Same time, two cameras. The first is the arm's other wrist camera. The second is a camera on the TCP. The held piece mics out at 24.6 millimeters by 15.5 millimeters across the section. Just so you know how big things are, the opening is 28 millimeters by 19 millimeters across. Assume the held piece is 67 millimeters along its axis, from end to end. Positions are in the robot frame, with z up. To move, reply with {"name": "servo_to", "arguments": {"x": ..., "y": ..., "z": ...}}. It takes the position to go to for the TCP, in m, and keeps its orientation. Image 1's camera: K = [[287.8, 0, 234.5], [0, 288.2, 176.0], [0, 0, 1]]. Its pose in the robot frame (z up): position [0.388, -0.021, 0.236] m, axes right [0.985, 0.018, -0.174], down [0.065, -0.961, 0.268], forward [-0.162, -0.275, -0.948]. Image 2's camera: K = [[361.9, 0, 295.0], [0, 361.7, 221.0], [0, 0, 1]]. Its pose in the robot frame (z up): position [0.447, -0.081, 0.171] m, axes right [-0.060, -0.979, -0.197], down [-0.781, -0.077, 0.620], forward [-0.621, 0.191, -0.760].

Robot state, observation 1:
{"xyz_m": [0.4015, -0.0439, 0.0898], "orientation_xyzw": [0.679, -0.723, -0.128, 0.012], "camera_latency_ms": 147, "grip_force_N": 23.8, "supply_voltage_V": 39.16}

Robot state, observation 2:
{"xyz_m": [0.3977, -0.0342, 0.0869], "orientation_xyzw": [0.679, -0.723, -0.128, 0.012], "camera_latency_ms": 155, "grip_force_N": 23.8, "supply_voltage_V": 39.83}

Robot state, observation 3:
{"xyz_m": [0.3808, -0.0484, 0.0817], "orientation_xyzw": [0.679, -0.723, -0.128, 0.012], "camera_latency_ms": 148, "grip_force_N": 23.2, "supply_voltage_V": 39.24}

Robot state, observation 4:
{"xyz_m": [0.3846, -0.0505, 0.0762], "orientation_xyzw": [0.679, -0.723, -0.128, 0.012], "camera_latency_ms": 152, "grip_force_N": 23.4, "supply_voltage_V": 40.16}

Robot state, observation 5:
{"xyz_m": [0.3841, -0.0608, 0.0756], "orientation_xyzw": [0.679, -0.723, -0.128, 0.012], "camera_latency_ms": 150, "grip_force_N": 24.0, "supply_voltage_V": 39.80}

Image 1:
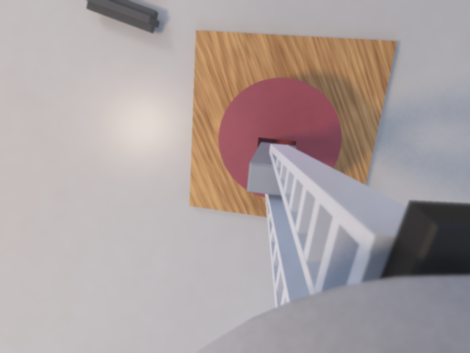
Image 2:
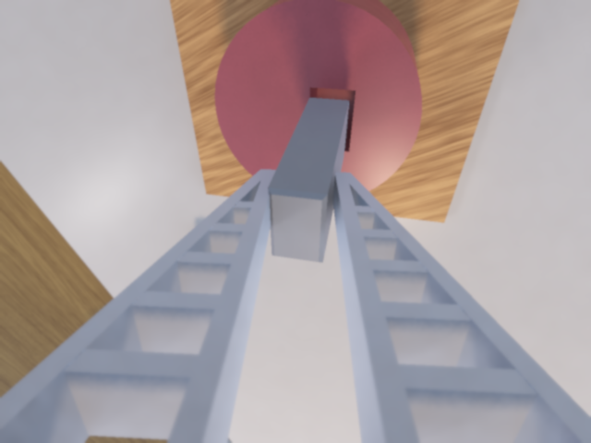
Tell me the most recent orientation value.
[0.679, -0.723, -0.128, 0.012]
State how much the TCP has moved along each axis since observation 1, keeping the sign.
[-0.0174, -0.0169, -0.0142]
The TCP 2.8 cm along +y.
{"name": "servo_to", "arguments": {"x": 0.3841, "y": -0.0328, "z": 0.0756}}
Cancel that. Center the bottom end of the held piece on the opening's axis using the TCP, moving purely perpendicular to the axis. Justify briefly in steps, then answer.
Now at [0.3841, -0.0608, 0.0756]
Move by [-0.0015, 0.0001, 0.0000]
x: 0.3841 - 0.0015 = 0.3826
y: -0.0608 + 0.0001 = -0.0607
z: 0.0756 + 0.0000 = 0.0756
Final answer: {"name": "servo_to", "arguments": {"x": 0.3826, "y": -0.0607, "z": 0.0756}}
